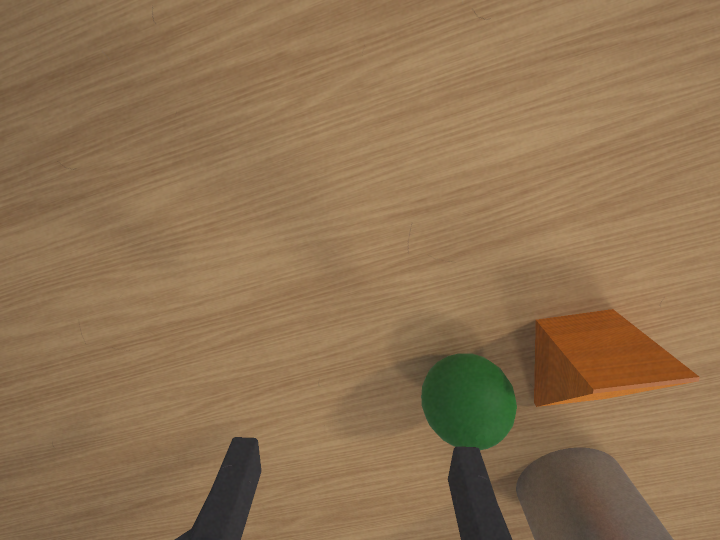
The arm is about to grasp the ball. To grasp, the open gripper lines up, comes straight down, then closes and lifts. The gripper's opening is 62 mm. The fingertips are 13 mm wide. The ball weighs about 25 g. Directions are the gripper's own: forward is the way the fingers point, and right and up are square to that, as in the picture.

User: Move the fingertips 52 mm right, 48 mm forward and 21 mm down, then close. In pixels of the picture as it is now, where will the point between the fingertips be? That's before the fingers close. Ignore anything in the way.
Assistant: [466, 403]

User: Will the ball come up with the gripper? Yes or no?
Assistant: Yes

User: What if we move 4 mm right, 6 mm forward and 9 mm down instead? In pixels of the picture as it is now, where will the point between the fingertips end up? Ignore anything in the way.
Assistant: [365, 464]

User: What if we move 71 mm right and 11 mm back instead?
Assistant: [593, 502]
